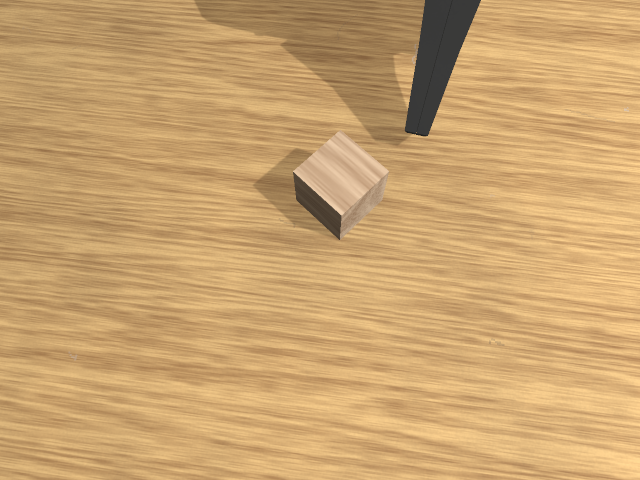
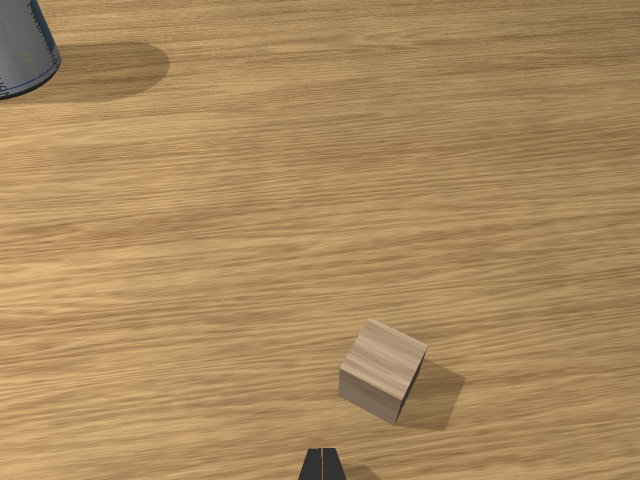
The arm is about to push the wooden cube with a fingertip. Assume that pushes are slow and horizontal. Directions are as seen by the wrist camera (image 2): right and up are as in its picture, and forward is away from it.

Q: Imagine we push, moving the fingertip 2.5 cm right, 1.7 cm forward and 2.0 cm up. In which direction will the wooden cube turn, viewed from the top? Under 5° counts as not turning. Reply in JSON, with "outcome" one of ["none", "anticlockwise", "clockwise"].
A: {"outcome": "anticlockwise"}

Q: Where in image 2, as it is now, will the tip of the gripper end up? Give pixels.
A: [388, 389]

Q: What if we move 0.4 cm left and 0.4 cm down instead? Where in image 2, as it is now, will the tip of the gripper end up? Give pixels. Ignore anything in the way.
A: [310, 475]
